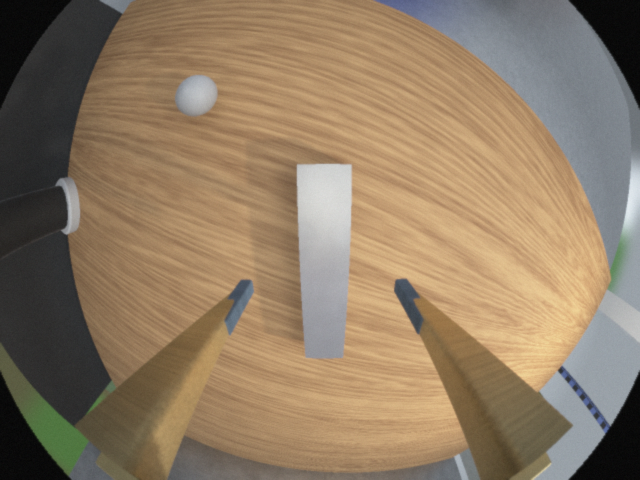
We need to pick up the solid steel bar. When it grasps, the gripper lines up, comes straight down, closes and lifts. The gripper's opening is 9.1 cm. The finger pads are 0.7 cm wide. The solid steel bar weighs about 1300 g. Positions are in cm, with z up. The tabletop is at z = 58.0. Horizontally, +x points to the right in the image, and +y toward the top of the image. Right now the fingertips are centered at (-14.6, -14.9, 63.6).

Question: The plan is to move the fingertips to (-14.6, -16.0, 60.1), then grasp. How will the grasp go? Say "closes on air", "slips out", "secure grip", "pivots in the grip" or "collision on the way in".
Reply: secure grip

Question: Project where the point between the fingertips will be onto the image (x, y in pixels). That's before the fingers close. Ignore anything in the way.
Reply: (324, 277)
